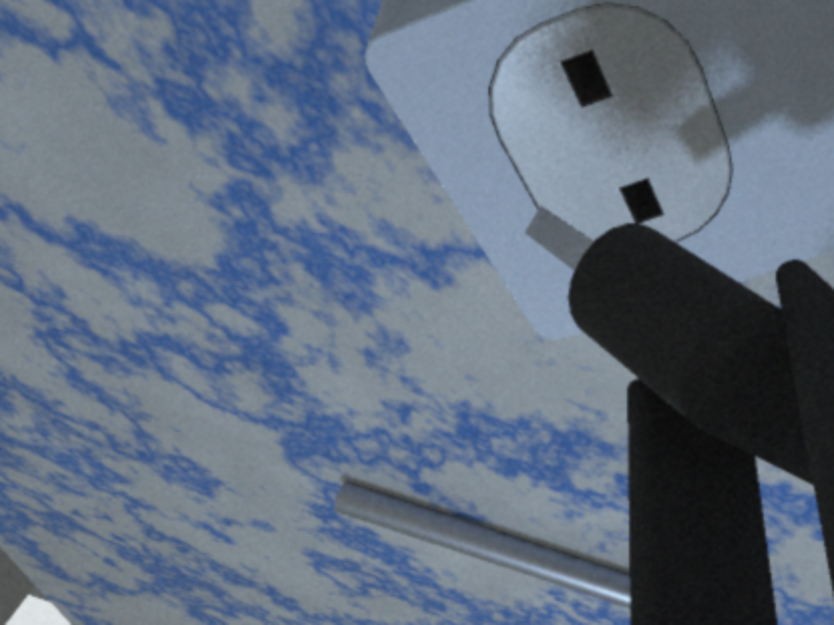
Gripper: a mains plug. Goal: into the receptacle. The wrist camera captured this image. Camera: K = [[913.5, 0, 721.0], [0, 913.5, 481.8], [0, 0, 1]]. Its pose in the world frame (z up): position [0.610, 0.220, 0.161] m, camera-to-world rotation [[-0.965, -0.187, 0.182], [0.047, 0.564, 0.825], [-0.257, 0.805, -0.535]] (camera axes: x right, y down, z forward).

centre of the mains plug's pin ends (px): x=607, y=267
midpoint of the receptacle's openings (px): x=616, y=144
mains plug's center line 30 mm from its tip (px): x=738, y=361
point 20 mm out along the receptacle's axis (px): x=619, y=217
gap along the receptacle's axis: 29.3 mm
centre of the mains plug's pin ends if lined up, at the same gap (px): x=620, y=255
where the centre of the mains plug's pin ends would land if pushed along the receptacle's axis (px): x=604, y=154

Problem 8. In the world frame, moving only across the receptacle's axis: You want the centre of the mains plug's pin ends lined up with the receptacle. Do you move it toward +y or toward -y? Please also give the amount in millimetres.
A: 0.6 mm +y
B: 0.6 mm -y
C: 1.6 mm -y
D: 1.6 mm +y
C

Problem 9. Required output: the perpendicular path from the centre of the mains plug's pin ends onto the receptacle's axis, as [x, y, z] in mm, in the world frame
[-1.8, -1.6, -0.9]

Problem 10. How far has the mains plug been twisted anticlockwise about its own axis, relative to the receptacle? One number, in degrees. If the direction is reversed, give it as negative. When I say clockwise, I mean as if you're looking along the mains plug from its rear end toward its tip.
25.1

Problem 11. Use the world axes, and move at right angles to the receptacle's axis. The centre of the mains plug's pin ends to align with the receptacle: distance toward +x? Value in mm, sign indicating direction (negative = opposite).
-1.8

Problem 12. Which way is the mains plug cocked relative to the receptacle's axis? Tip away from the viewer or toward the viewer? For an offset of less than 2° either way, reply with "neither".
away

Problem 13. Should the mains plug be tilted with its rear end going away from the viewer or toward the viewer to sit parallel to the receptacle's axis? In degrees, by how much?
away, 11.5°

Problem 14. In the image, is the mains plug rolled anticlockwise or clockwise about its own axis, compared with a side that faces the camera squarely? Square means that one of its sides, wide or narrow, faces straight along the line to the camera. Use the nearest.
anticlockwise

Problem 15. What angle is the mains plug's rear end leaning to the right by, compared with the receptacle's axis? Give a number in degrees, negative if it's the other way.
30.0

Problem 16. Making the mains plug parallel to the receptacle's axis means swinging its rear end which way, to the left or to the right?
left

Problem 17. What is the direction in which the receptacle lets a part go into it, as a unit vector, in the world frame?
[0.35, 0.10, -0.93]

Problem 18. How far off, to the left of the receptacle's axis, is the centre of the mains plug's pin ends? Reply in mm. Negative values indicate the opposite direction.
1.8

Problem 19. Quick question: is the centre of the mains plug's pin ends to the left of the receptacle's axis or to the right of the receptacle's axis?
left

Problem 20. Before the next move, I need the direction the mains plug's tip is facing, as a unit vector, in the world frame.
[0.78, 0.20, -0.60]

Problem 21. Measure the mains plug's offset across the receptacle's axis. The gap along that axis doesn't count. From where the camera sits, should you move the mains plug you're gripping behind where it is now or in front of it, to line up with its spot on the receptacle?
In front

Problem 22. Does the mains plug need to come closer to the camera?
Yes.
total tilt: 31.9°
